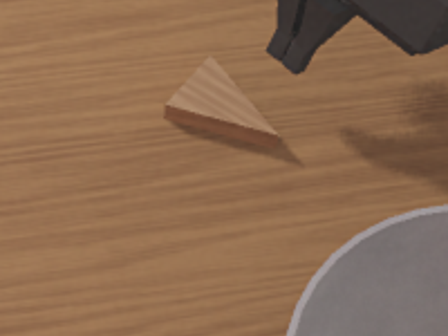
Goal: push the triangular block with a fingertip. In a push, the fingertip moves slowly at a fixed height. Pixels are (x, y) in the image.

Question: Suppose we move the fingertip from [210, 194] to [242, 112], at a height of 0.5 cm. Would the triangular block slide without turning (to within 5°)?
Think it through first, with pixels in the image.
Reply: In the image, it goes mostly up.
The center of mass is at [216, 104].
The push's line passes right of the center of mass.
Pushing up, right of the center of mass, turns it counterclockwise.
Answer: No
